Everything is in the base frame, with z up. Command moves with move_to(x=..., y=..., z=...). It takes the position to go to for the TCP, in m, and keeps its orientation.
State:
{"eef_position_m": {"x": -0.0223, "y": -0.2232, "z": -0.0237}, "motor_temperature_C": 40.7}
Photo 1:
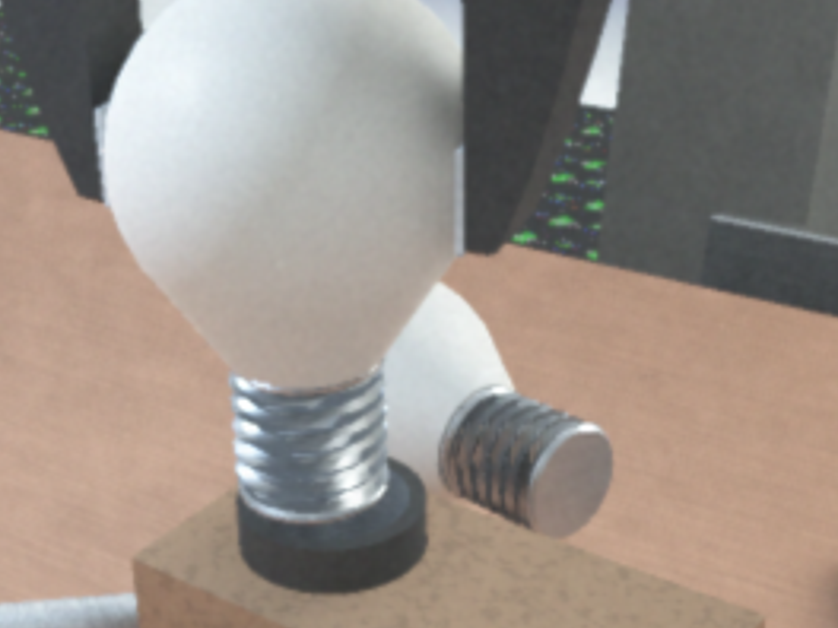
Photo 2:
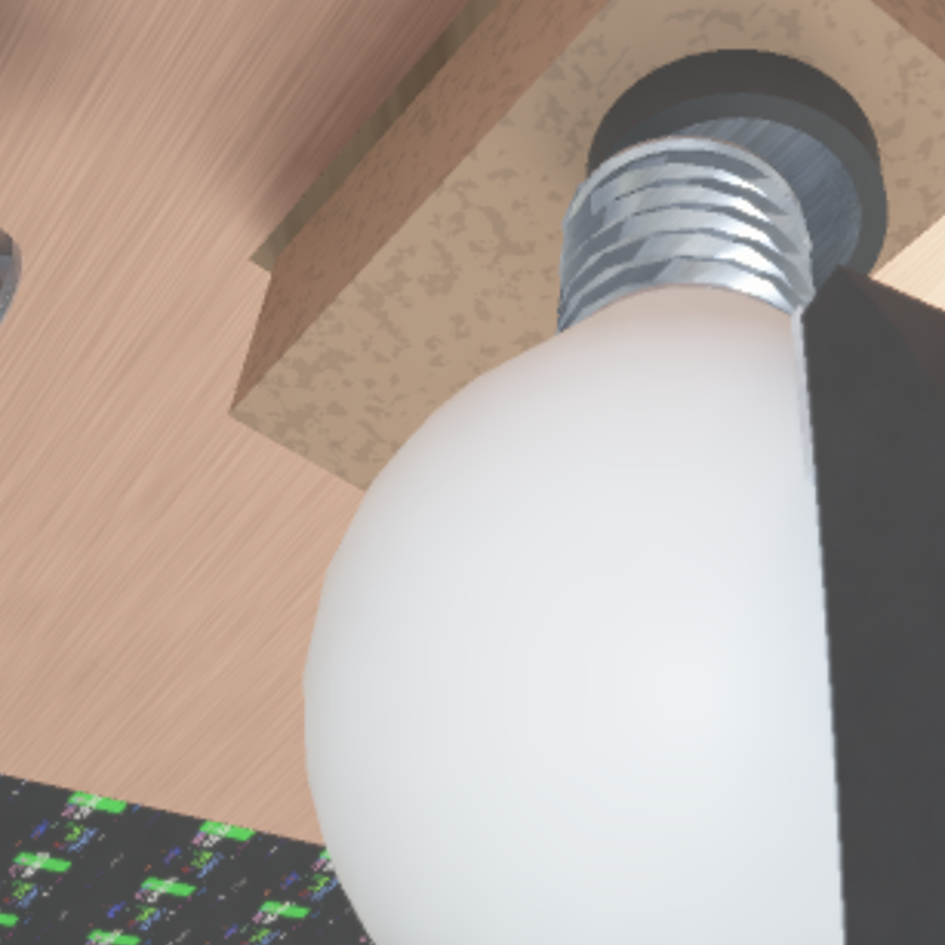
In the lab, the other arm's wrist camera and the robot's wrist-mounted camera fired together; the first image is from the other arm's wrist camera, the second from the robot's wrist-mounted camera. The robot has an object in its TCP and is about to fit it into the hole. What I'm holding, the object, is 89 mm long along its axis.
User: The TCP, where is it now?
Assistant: {"x": -0.0223, "y": -0.2232, "z": -0.0237}
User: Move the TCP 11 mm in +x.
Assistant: move_to(x=-0.0113, y=-0.2232, z=-0.0237)
